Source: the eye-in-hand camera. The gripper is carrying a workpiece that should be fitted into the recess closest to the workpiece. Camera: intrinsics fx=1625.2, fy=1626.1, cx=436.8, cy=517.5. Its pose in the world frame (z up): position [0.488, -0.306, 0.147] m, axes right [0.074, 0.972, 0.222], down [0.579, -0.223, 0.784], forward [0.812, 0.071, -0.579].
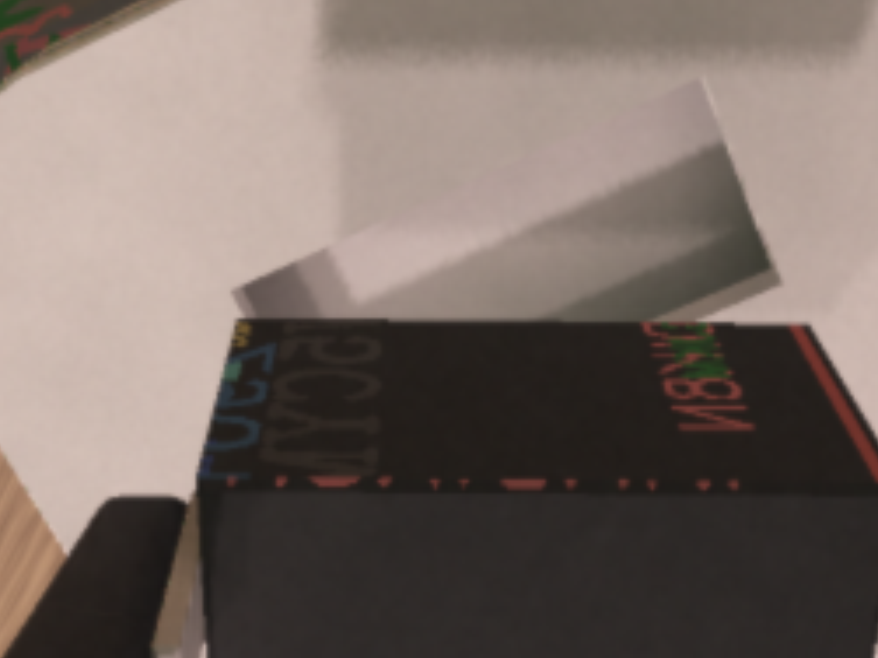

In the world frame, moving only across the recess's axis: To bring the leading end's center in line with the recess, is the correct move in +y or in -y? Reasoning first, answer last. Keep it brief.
Move right ≈ 1.0 mm, along [-0.08, 0.99, 0.12]
Move away from the camera ≈ -4.7 mm, along [0.88, 0.01, 0.48]
y: 1.0 × 0.99 + -4.7 × 0.01 = 0.9 mm
So: +y

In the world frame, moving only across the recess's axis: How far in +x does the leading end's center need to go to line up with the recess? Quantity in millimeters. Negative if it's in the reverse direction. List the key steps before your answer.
Move right ≈ 1.0 mm, along [-0.08, 0.99, 0.12]
Move away from the camera ≈ -4.7 mm, along [0.88, 0.01, 0.48]
x: 1.0 × -0.08 + -4.7 × 0.88 = -4.2 mm
So: -4.2

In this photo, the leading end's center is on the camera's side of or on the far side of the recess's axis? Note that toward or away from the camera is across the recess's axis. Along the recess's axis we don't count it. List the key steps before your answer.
Leading end at [518, 428], recess at [507, 287]
Gap along the axis ≈ 19.7 mm
Pushed straight in, it lands at [504, 340]
Its miss has a component of 52.1 px away from the camera
Scale that way ≈ 11.07 px/mm
Offset = 52.1 / 11.07 = 4.7 mm
So: far side

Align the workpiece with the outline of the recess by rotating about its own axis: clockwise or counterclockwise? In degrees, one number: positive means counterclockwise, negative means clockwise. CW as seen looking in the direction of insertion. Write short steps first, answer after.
Across its leading end, its midline runs from [250, 426] to [784, 431]
Matched to the recess, that would run from [280, 528] to [771, 323]
So it's rolled about 25° clockwise
So: +25

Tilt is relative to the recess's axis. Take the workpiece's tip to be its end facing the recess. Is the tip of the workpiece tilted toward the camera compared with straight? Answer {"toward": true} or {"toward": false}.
{"toward": true}

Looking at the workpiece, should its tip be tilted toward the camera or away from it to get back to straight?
away

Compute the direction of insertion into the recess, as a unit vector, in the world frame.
[0.48, 0.14, -0.87]

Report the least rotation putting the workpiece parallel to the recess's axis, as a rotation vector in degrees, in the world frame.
[0, -2, -1]

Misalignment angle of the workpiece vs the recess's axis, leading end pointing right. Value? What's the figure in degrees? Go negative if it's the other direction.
+1

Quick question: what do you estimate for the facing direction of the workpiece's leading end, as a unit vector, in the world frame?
[0.44, 0.15, -0.88]

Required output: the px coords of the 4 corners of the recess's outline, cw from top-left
[229, 290], [704, 75], [783, 284], [329, 478]

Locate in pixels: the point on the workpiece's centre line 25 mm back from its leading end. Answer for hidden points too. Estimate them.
[542, 597]

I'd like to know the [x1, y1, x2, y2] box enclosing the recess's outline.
[229, 75, 783, 478]

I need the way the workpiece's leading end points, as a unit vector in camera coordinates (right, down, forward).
[-0.02, -0.47, 0.88]

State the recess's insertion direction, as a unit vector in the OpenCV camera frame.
[-0.02, -0.44, 0.90]

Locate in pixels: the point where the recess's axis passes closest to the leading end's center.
[522, 369]

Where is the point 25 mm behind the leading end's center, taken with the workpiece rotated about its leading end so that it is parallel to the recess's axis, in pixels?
[544, 585]

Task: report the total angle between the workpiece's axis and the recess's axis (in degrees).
2°
